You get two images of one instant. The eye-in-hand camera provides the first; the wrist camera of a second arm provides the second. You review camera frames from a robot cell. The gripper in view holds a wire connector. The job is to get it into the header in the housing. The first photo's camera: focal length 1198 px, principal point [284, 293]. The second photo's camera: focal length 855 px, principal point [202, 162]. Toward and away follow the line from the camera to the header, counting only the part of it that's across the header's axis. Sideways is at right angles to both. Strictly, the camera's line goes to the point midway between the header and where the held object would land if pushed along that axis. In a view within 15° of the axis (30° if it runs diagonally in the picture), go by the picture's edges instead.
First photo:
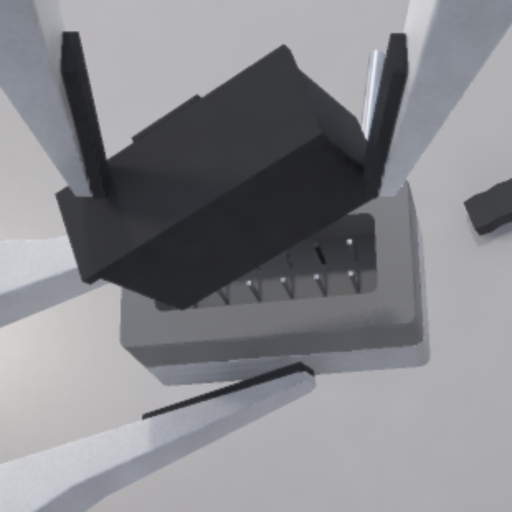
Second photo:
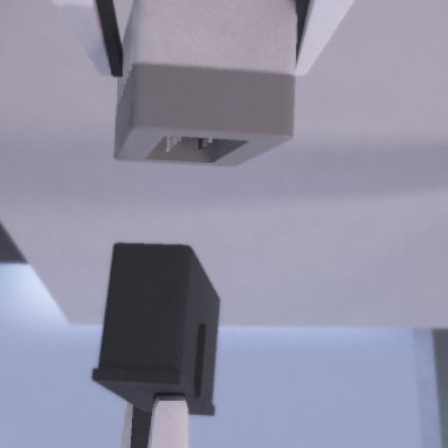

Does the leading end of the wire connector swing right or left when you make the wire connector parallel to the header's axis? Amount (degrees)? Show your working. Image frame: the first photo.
Leading end at [265, 214]
20 mm back along its center line: [197, 175]
If it were straight, that would be at [234, 156]
The difference has a component of 41.2 px left
At about 7.15 px/mm, that's 41.2 / 7.15 = 5.8 mm
Its tail end leans asin(5.8 / 20) = 17° that way, so its leading end points right
Answer: Left, 17 degrees
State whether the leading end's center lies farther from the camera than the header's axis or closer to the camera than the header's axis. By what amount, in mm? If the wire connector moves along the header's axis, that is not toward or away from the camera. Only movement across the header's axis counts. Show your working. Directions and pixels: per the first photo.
The first photo: leading end at [265, 214], header at [263, 262]
The second photo: leading end at [171, 273], header at [191, 151]
Let g be the gap along the axis, d the offset away from the first photo's camera, and s the offset to the right in the first photo
s ≈ 4.1 mm
In the first photo it looks 6.2 mm out along the axis: 0.43 g + 0.9 d - 0.02 s = 6.2
In the second photo it looks 24.3 mm out along the axis: 0.99 g - 0.04 d + 0.11 s = 24.3
Solving: g = 23.9 mm, d = -4.4 mm
Answer: Closer, 4.4 mm
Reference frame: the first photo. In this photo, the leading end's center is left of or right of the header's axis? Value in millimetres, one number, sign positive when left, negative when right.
-4.1
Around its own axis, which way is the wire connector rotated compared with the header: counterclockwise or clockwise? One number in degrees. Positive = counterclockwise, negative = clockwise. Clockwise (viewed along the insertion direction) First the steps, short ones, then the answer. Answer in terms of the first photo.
Across its leading end, its midline runs from [166, 275] to [372, 150]
Matched to the header, that would run from [159, 238] to [381, 188]
So it's rolled about 19° counterclockwise
Answer: 19
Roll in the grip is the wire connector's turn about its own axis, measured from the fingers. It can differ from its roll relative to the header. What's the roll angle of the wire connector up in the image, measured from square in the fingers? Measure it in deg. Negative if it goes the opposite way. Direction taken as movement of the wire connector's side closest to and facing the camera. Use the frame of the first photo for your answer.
21
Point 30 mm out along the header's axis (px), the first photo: [220, 189]
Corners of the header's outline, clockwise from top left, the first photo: [156, 234], [374, 211], [378, 292], [154, 312]
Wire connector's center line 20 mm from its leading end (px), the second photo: [161, 376]
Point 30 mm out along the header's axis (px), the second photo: [185, 307]
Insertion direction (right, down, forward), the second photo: [0.04, -0.99, 0.11]
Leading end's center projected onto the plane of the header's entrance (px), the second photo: [176, 153]
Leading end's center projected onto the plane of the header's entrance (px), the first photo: [295, 271]
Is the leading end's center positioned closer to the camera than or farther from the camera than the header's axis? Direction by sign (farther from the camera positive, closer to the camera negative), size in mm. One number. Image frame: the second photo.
5.3
